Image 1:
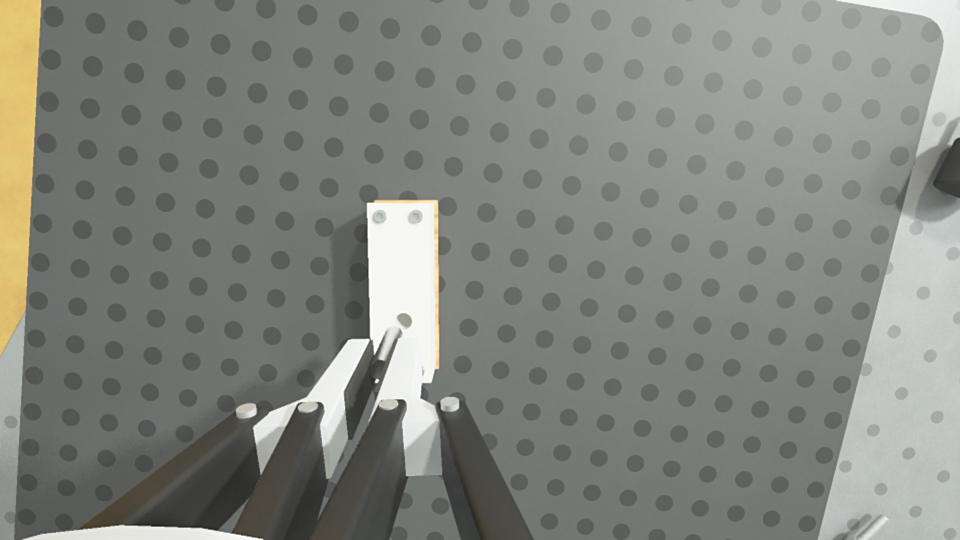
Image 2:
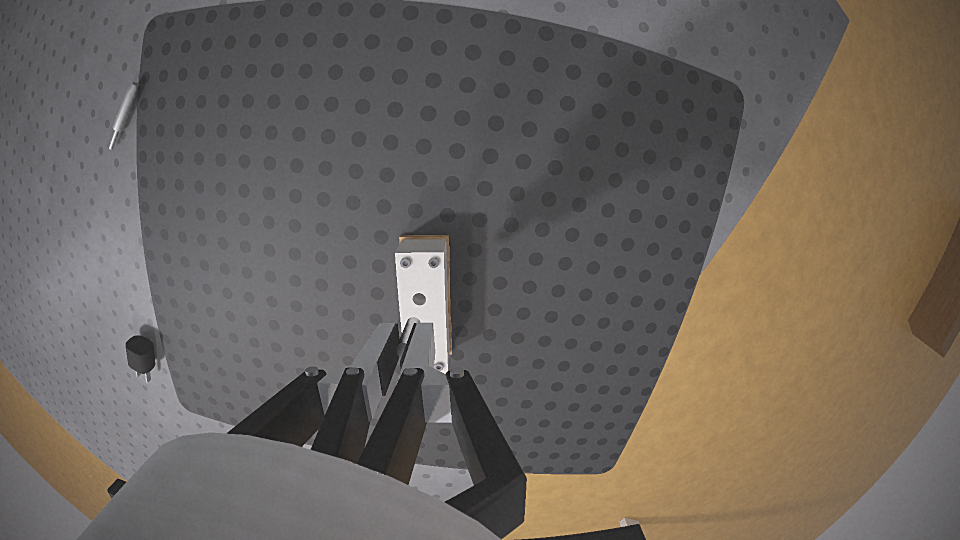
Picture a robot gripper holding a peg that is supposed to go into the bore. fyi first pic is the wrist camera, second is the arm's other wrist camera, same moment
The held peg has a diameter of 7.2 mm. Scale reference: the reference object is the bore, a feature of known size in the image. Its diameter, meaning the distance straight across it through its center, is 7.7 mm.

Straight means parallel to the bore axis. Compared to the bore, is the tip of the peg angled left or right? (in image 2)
Right.

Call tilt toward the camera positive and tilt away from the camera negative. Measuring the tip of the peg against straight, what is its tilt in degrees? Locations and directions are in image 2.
-7°

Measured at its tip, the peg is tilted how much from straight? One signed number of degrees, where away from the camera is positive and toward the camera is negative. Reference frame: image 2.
+7°
